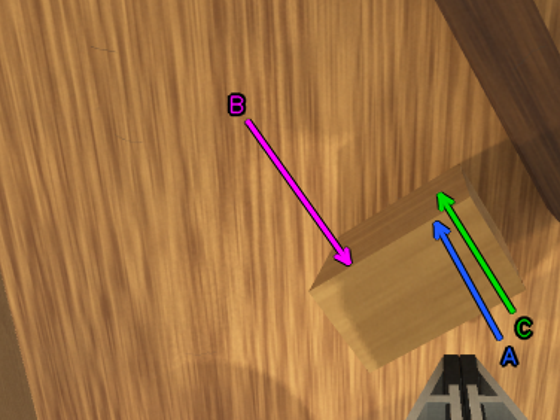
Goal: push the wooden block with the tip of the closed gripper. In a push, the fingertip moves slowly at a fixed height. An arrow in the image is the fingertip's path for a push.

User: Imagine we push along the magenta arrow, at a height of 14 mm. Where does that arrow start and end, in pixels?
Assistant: From (248, 121) to (348, 262)

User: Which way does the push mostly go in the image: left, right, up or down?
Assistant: down

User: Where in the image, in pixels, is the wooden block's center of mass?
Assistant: (418, 258)

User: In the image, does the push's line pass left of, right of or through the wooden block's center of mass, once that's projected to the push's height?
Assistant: Left of it

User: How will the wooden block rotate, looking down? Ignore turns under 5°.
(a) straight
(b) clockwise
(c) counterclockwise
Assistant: c
